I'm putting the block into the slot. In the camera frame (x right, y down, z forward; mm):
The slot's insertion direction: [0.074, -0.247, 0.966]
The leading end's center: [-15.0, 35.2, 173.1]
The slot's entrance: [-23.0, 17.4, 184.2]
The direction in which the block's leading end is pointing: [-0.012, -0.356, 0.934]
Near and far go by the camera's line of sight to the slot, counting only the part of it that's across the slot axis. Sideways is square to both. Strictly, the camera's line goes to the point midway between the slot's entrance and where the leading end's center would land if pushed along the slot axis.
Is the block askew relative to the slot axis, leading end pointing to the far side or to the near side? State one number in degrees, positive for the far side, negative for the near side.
-4

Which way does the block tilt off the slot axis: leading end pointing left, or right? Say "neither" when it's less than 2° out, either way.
left

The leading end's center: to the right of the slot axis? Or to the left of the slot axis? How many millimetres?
14.2 mm right

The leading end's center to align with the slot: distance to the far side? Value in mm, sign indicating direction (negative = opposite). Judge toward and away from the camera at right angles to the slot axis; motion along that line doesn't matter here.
-9.5
